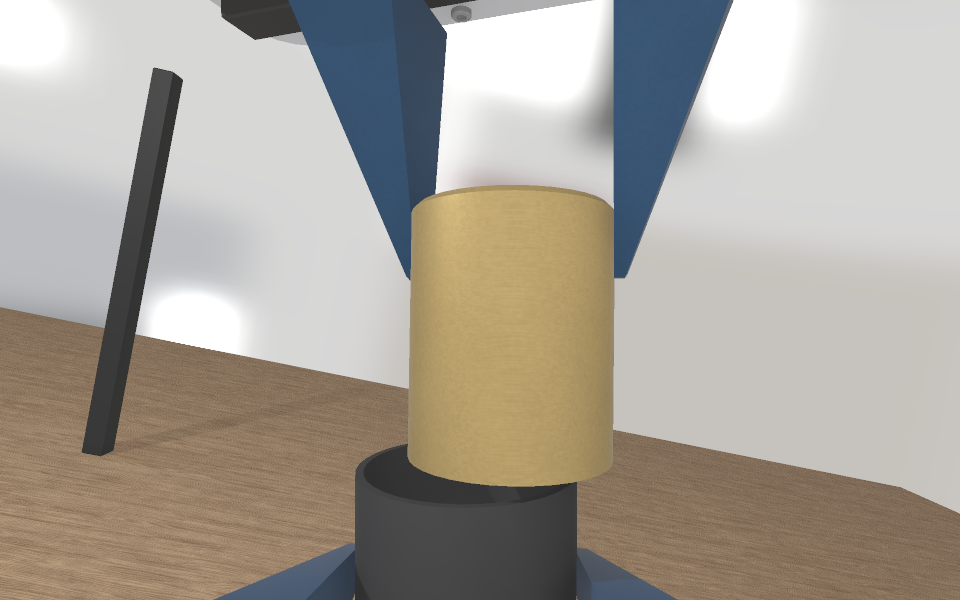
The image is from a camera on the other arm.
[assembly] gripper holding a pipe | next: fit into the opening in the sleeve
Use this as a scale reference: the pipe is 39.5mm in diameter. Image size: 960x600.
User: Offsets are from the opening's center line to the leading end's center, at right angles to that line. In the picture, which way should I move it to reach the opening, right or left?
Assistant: left
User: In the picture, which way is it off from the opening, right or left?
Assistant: right
